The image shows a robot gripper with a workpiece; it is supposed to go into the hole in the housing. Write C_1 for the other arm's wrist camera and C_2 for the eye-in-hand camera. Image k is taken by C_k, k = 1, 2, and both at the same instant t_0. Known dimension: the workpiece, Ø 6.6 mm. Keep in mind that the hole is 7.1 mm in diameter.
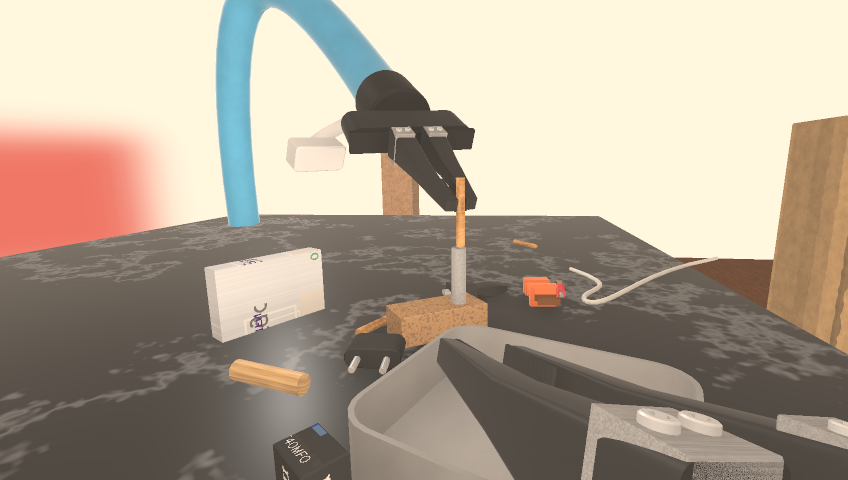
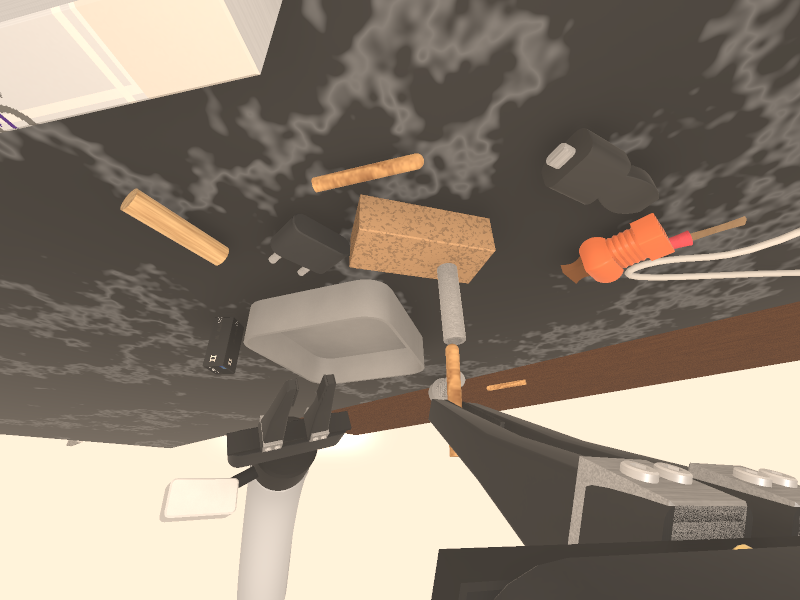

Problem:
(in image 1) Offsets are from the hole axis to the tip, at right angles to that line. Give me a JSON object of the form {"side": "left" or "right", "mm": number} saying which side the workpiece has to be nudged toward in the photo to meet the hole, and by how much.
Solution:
{"side": "left", "mm": 2}
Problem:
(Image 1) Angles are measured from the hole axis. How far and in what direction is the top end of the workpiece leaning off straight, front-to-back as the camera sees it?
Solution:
4° toward the camera
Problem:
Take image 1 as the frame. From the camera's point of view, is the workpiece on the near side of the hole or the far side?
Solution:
The near side.
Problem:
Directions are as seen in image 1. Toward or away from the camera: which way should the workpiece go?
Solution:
Away from the camera
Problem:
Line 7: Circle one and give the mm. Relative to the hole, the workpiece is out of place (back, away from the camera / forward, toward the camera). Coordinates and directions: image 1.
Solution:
Forward, toward the camera, 3 mm
